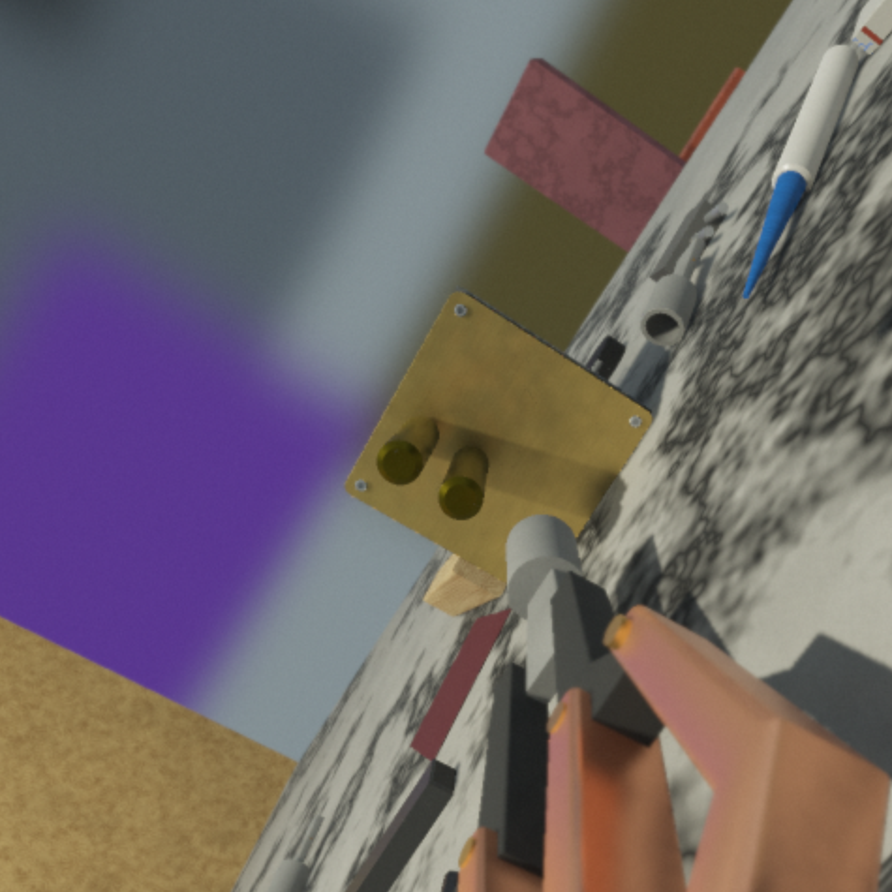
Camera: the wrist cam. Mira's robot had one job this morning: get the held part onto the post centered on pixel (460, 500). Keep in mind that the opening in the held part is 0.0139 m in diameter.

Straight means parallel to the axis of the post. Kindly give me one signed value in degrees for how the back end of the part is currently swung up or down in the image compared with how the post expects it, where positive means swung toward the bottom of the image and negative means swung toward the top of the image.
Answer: +9.1°
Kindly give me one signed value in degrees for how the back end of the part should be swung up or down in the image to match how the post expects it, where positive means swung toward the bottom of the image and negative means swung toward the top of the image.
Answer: -9.1°
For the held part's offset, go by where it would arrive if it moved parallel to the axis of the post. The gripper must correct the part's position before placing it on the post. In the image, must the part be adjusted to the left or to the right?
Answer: To the left
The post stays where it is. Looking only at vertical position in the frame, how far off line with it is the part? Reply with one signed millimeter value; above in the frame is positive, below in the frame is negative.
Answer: -5.4 mm
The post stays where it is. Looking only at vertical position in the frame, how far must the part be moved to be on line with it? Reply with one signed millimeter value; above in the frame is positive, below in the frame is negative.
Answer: +5.4 mm
